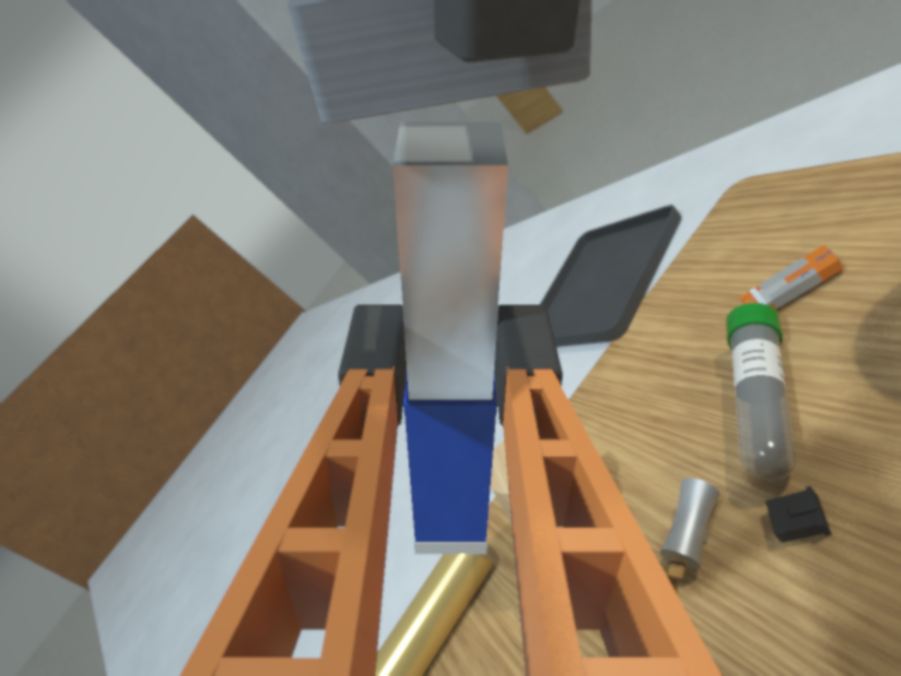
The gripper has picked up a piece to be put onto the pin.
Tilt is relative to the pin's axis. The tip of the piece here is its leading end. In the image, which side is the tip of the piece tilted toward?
Right
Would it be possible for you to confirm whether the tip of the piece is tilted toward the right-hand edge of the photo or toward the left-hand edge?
It is tilted toward the right-hand edge.
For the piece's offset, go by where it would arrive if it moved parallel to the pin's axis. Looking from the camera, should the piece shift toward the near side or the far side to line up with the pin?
Near side
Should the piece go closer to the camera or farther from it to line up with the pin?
Closer
